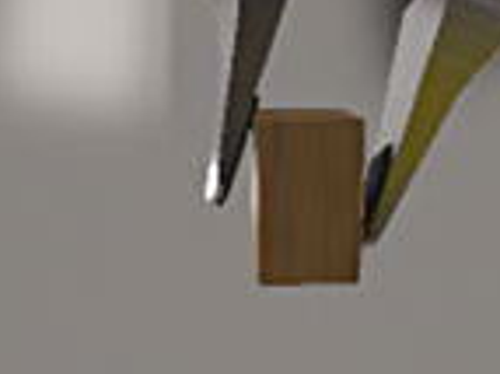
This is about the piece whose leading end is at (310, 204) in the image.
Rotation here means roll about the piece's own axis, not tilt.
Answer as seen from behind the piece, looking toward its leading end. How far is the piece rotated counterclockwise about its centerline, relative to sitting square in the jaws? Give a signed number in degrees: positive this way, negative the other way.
-20

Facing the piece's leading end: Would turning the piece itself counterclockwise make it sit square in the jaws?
No

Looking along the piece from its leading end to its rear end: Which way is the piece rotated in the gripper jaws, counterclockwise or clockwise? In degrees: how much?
Counterclockwise, 20°

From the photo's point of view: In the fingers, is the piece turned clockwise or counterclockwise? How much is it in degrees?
Counterclockwise, 20°
